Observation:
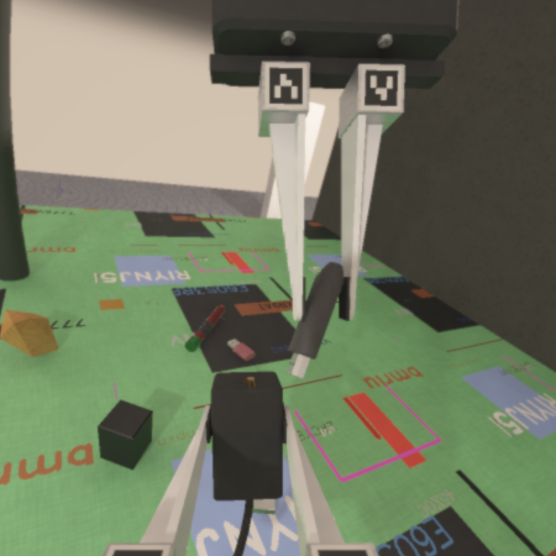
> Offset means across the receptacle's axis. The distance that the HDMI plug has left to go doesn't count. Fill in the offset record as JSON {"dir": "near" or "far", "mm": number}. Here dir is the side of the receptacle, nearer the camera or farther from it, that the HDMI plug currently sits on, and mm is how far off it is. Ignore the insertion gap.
{"dir": "near", "mm": 12.0}
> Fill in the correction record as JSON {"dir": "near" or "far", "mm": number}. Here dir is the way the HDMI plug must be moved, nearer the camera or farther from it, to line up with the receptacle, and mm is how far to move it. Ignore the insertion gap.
{"dir": "far", "mm": 12.0}
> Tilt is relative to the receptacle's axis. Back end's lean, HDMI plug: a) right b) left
a
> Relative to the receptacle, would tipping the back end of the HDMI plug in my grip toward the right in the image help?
No
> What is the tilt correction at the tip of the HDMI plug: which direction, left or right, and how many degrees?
Right, 20.9°
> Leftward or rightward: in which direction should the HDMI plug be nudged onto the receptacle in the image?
Leftward
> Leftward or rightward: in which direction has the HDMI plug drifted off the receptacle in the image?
Rightward
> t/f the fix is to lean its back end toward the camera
true
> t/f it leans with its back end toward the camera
false
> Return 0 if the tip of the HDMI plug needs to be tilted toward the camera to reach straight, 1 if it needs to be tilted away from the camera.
1
